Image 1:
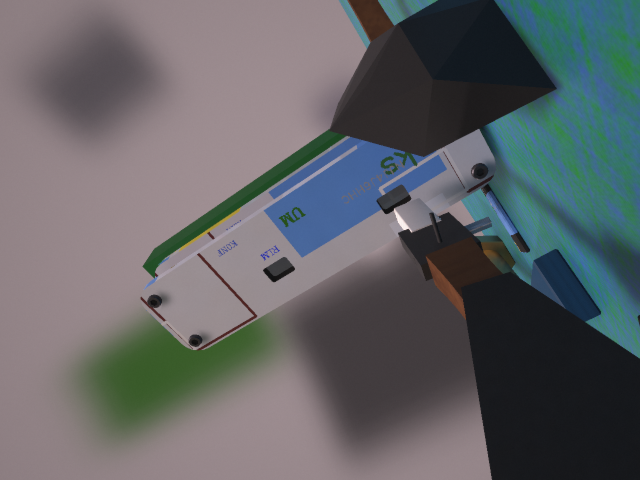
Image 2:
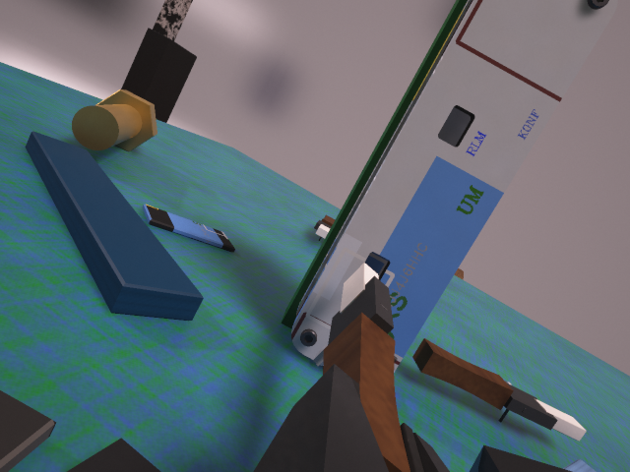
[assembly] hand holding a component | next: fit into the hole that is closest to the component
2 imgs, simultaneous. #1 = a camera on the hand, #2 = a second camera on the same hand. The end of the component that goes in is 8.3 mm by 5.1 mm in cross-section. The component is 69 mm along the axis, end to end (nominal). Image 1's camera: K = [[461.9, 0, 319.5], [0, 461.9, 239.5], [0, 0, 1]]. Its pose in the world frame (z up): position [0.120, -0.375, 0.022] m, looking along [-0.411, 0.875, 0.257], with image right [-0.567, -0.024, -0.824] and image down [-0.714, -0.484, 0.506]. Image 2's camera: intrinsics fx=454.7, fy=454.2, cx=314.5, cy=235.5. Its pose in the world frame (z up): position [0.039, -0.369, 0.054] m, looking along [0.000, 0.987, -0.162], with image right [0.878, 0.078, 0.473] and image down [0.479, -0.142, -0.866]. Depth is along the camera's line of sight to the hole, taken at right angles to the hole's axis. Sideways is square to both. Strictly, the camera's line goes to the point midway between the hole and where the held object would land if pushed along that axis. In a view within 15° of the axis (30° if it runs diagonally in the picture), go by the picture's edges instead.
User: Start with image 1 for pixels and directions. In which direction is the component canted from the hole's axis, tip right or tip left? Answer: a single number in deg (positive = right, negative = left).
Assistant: -7
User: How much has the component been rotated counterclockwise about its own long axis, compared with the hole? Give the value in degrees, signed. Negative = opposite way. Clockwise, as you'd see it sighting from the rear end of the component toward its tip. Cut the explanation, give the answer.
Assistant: -13
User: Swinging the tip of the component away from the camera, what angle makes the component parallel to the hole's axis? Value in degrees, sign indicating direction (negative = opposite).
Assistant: -1
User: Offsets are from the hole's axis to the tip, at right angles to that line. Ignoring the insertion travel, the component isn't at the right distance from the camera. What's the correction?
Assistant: Bring it closer to the camera.
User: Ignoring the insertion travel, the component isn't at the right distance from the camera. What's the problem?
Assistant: It's too far from the camera.
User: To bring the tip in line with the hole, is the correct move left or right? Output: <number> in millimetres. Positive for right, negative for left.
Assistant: -2.9
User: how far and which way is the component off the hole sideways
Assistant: 2.9 mm right
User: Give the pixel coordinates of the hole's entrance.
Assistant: (393, 199)
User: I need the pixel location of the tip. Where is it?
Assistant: (408, 210)
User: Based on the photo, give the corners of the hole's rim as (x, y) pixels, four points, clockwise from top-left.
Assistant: (375, 200), (402, 183), (412, 199), (385, 215)
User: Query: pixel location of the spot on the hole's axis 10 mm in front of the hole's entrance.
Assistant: (398, 212)
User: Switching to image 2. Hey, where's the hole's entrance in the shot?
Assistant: (372, 270)
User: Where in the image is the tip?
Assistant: (360, 279)
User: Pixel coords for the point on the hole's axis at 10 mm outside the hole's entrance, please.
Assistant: (375, 279)
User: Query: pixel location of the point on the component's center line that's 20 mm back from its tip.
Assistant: (359, 311)
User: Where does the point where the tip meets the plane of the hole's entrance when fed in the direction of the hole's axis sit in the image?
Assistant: (359, 273)
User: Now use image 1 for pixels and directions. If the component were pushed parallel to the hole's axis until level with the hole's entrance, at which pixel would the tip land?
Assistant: (405, 202)
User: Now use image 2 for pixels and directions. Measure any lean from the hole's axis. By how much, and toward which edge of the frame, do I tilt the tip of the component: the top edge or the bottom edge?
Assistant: 7° toward the bottom edge
